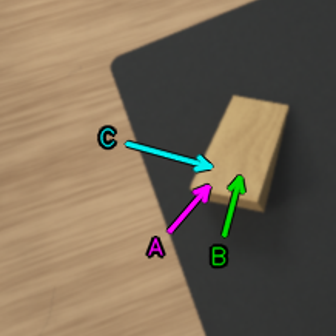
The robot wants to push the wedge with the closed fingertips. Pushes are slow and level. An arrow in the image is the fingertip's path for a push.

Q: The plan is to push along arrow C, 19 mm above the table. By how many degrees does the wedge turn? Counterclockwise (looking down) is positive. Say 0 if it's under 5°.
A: 16
